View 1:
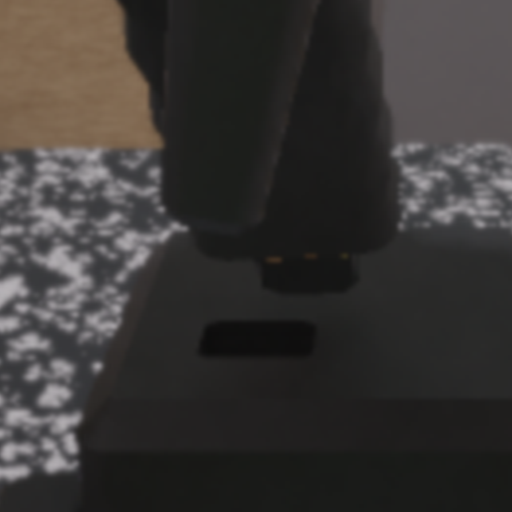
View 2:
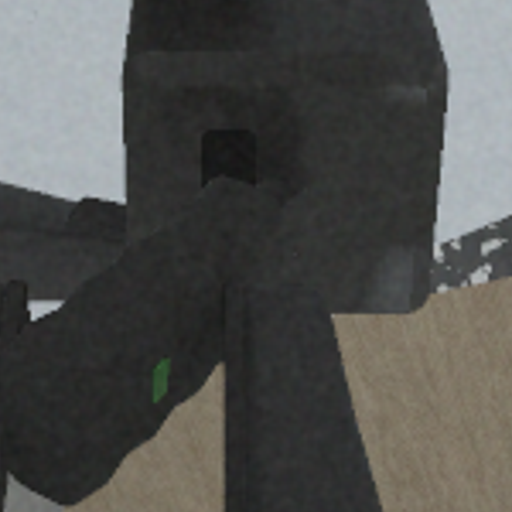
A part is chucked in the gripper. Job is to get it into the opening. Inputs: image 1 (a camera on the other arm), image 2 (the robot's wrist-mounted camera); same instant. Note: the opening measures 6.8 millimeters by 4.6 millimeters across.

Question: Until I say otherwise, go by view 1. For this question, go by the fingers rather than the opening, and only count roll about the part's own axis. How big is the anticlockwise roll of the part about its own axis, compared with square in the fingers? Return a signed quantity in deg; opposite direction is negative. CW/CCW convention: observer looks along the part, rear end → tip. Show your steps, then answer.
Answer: Across its tip, its midline runs from [281, 277] to [348, 274]
Square in the fingers, that would run from [281, 278] to [348, 273]
So it's rolled about 1° clockwise
Answer: -1
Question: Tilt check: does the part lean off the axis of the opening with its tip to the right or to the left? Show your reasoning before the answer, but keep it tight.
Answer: Tip at [315, 276]
10 mm back along its center line: [291, 182]
If it were straight, that would be at [309, 124]
The difference has a component of 21.3 px to the left
At about 17.27 px/mm, that's 21.3 / 17.27 = 1.2 mm
Its rear end leans asin(1.2 / 10) = 7° that way, so its tip points to the right
Answer: Right
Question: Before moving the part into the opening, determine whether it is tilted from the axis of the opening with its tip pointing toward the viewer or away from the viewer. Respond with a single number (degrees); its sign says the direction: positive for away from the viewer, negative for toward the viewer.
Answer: 32
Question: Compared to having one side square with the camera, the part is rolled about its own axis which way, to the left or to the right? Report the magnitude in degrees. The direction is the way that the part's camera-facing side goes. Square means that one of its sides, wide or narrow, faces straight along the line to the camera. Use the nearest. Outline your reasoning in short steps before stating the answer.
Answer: Across its tip, its midline runs from [281, 277] to [348, 274]
Square to the camera, that would run from [282, 284] to [347, 267]
So it's rolled about 13° to the left
Answer: 13° left
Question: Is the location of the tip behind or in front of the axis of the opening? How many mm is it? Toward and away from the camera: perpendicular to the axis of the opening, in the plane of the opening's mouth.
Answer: 4.8 mm behind
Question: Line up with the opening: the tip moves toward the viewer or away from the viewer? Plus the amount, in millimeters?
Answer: 4.8 mm toward
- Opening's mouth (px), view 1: [257, 339]
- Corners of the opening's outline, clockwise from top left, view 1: [206, 321], [317, 321], [312, 358], [194, 358]
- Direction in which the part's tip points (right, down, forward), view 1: [0.07, 0.58, 0.81]
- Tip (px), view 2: [290, 205]
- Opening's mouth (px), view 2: [229, 163]
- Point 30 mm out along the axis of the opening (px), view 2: [231, 423]
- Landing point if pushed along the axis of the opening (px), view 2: [290, 194]
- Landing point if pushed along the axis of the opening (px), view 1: [315, 299]
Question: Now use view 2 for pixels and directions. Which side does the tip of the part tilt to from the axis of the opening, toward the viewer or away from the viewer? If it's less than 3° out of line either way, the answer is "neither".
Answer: Away
